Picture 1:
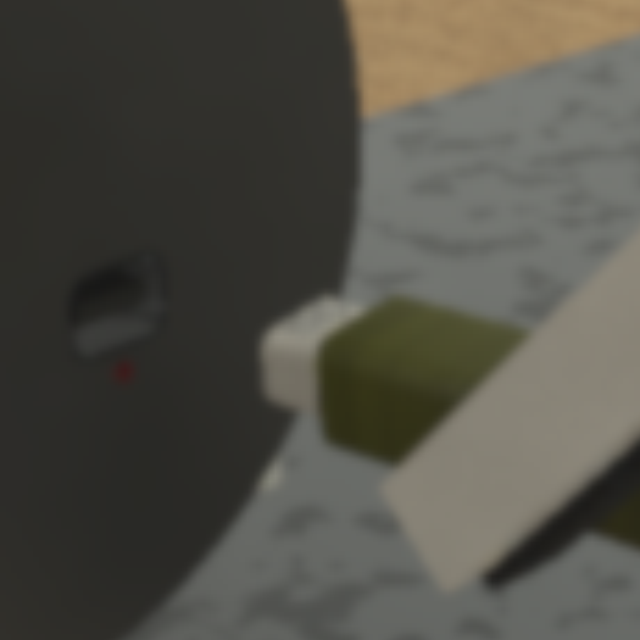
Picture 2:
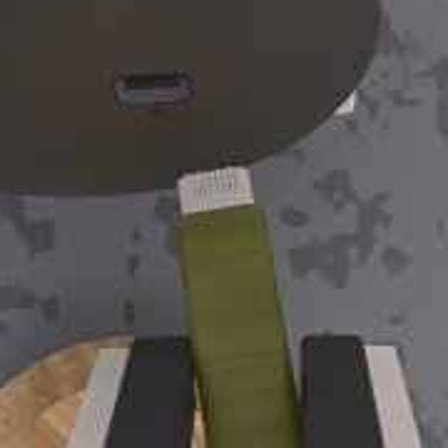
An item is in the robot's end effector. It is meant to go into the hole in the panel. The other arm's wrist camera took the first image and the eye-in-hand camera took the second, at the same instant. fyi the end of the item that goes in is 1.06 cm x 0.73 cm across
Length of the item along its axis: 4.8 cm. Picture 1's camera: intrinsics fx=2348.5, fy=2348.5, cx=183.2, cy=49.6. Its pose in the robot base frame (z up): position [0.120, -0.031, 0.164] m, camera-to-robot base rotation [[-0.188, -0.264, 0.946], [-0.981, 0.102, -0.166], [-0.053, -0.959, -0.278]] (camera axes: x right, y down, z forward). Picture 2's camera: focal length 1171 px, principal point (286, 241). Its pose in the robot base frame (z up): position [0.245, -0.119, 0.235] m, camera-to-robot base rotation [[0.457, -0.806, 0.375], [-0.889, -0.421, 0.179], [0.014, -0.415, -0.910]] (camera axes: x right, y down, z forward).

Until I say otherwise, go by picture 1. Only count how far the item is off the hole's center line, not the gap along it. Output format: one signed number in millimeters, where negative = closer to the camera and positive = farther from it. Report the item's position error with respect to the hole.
9
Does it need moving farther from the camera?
No.
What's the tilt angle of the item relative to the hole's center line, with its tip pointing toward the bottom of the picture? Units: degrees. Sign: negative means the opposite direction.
3
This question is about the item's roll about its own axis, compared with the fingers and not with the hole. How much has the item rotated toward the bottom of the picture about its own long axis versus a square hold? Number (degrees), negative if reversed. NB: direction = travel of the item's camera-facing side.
3
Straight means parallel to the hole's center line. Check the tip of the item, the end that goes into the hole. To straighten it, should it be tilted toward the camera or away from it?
Away from it
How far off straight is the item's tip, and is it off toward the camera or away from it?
4°, toward the camera
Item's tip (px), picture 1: (299, 349)
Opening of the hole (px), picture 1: (118, 306)
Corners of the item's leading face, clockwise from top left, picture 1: (258, 334), (332, 291), (338, 362), (264, 407)
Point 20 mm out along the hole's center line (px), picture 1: (268, 363)
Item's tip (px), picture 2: (214, 181)
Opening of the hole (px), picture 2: (152, 89)
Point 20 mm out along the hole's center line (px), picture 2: (156, 205)
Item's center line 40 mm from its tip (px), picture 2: (254, 435)
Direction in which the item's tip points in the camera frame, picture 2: [-0.17, -0.90, 0.41]
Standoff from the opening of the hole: 0.015 m
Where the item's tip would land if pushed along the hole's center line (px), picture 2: (209, 96)
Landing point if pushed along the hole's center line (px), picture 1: (187, 307)
